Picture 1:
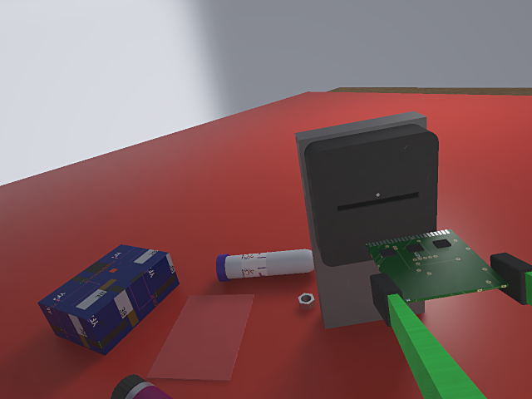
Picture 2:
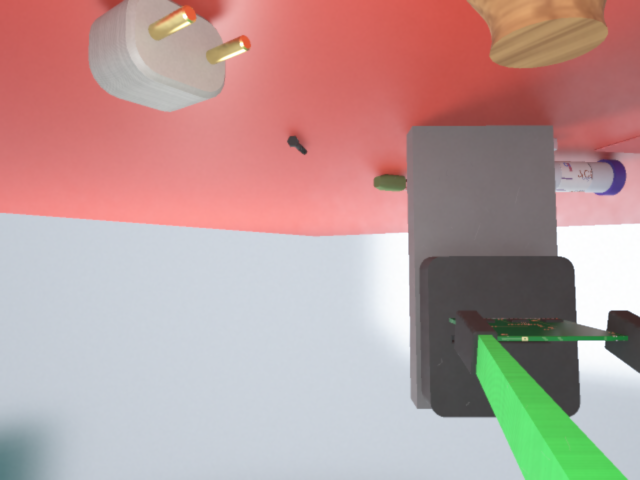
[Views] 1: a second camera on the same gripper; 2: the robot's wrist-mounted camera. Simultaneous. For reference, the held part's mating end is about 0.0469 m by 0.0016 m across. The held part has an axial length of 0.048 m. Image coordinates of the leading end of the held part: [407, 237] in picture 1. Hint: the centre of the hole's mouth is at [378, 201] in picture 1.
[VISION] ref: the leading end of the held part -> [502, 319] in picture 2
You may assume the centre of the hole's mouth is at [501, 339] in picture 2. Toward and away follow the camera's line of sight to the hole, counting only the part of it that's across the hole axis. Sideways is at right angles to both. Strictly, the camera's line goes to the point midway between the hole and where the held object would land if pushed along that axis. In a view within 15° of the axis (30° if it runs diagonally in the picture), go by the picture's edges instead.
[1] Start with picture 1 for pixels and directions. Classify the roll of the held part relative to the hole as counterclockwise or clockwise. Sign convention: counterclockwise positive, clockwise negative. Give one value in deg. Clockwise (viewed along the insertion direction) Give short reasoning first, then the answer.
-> Across its leading end, its midline runs from [366, 244] to [449, 230]
Matched to the hole, that would run from [366, 244] to [449, 230]
So it's rolled about 0°
Answer: 0
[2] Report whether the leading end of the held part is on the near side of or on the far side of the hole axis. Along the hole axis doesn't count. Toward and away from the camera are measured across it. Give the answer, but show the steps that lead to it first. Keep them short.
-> Picture 1: leading end at [407, 237], hole at [378, 201]
Picture 2: leading end at [502, 319], hole at [501, 339]
Let g be the gap along the axis, d the offset away from picture 1's camera, and s the offset to the right in picture 1
s ≈ 0.8 mm
In picture 1 it looks 25.0 mm out along the axis: 0.52 g + 0.85 d = 25.0
In picture 2 it looks -2.6 mm out along the axis: 0.39 g - 0.75 d - 0.54 s = -2.6
Solving: g = 23.4 mm, d = 15.1 mm
Answer: far side
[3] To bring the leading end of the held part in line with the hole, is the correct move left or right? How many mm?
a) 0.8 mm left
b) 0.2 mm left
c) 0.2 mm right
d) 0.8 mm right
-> a
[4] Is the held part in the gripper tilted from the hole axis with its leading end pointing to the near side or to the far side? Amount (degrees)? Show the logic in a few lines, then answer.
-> If it were straight, the held part would be seen about 38° from end-on
It's seen about 38° from end-on
Its tail end leans 38 - 38 = 0°
Answer: 0°
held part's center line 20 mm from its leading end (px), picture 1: [423, 257]
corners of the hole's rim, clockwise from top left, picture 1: [337, 206], [418, 192], [418, 197], [338, 211]
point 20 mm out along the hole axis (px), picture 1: [390, 217]
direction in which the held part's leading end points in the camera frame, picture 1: [-0.04, -0.41, 0.91]
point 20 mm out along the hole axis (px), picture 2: [518, 346]
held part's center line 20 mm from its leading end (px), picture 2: [521, 326]
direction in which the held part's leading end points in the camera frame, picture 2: [0.01, 0.07, 1.00]
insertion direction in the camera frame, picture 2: [0.01, 0.07, 1.00]
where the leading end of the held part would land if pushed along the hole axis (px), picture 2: [483, 313]
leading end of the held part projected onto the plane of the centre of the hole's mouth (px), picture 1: [392, 218]
